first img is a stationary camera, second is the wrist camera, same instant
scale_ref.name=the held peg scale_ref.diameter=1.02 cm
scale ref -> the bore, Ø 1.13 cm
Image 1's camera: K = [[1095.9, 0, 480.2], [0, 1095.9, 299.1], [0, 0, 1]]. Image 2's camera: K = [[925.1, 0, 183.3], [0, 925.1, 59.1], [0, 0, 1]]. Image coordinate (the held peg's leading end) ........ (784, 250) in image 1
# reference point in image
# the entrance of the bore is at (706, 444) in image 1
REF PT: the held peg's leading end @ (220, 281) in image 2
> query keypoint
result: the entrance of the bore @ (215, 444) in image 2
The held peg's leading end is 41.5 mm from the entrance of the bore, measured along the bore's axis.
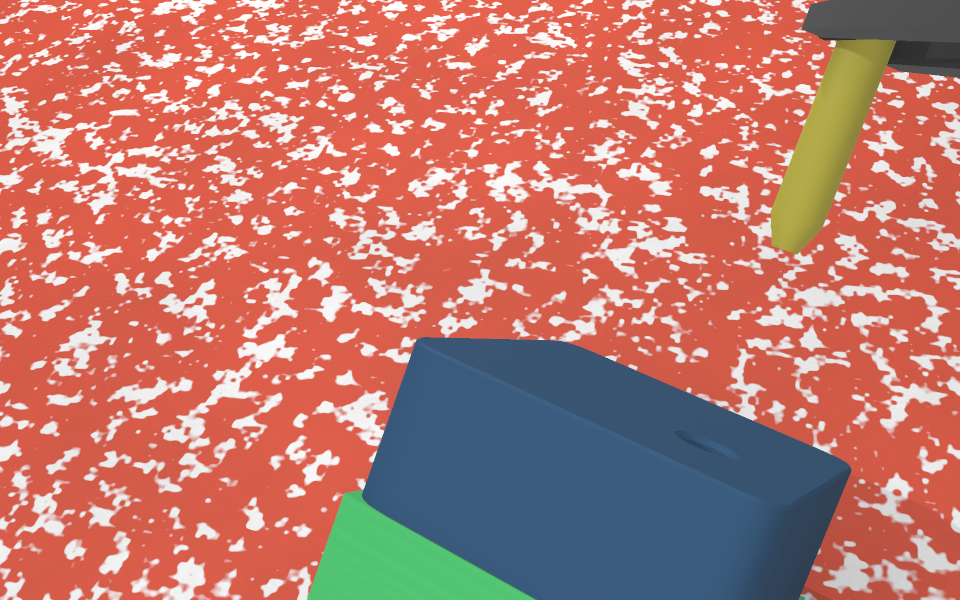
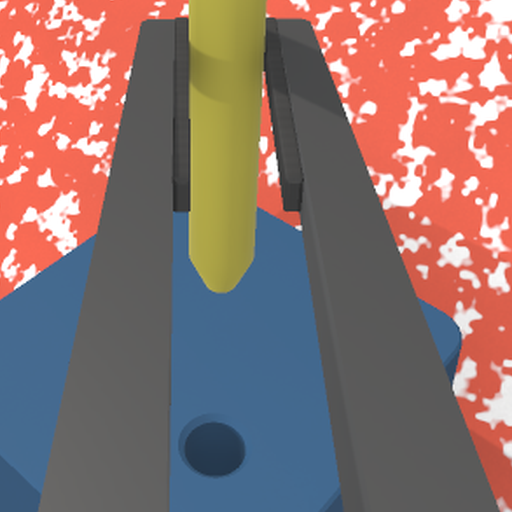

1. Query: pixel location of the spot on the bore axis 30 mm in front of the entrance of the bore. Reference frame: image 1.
(761, 304)
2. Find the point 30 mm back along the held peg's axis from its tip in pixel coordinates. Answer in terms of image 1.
(842, 103)
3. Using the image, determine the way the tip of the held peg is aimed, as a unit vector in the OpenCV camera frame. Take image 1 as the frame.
[-0.33, 0.93, 0.12]
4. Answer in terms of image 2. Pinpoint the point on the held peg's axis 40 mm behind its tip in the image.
(226, 70)
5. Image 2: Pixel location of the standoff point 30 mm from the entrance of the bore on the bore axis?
(217, 331)
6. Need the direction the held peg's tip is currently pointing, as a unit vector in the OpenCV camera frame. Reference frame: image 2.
[0.00, 0.85, 0.53]
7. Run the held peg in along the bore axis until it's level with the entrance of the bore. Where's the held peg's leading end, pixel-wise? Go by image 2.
(216, 444)
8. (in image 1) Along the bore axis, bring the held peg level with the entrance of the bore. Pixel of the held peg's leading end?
(707, 445)
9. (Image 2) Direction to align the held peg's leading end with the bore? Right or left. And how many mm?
0 mm
